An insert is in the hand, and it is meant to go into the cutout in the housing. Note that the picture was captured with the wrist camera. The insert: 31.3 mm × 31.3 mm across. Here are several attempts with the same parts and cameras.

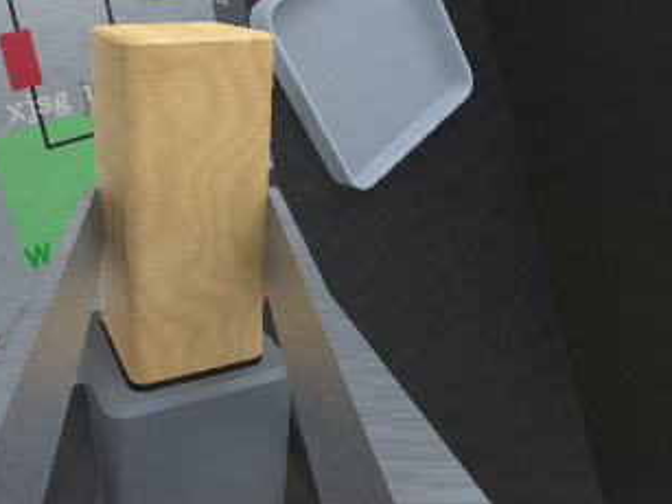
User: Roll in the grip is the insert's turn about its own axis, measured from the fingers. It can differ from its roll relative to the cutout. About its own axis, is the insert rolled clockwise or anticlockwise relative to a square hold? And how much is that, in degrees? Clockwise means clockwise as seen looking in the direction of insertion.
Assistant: anticlockwise, 21°
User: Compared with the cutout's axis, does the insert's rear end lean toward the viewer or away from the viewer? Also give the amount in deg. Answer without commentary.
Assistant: 0°
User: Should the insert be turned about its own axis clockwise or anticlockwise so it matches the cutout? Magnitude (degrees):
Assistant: 0°
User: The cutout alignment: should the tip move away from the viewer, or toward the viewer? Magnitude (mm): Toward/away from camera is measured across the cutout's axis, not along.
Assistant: 0.0 mm
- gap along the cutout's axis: 0.8 mm

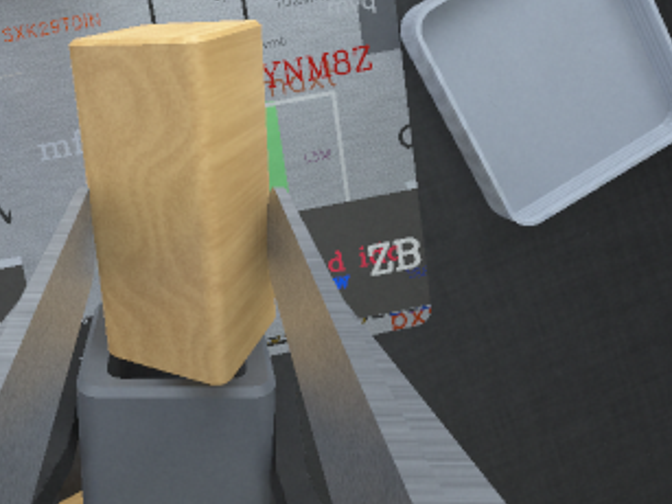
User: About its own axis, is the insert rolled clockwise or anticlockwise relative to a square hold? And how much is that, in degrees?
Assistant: clockwise, 30°
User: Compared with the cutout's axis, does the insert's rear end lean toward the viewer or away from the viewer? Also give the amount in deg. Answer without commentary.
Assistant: away, 1°
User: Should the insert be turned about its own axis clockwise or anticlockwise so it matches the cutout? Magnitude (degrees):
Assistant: anticlockwise, 30°
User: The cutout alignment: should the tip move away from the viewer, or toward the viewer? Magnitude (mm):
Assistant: away, 3.9 mm
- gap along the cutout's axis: 3.0 mm

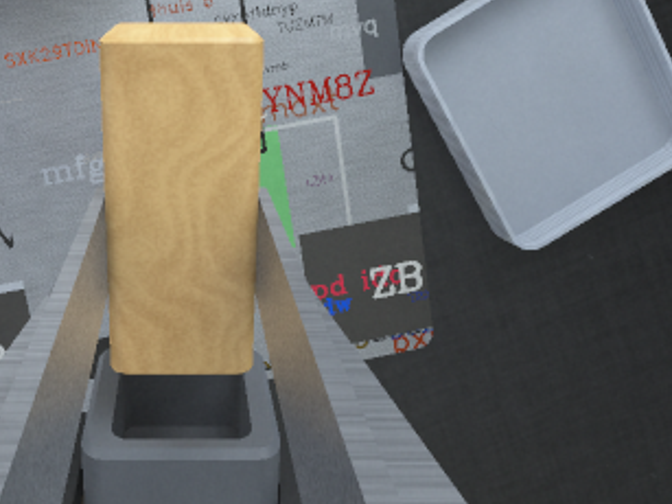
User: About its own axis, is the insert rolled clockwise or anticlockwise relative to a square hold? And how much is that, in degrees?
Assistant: 0°
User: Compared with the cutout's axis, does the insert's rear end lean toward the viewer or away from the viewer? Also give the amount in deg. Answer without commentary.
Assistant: 0°
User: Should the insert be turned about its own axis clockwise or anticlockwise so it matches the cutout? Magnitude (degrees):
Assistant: 0°
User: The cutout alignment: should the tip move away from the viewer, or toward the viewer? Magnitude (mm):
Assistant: 0.0 mm
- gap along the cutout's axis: 15.8 mm

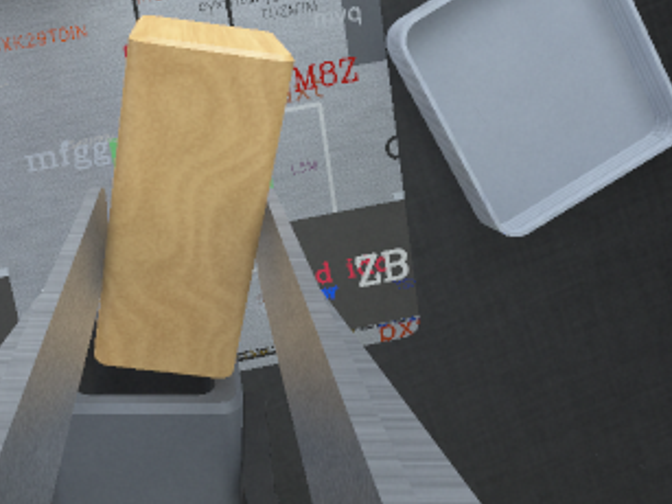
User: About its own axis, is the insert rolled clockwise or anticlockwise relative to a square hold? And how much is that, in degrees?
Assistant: 0°
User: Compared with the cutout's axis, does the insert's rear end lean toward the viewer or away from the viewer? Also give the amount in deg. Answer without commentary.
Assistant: toward, 4°
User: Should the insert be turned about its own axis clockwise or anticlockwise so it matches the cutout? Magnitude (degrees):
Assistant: 0°
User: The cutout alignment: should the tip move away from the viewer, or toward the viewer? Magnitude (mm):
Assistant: away, 1.3 mm
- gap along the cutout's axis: 6.7 mm
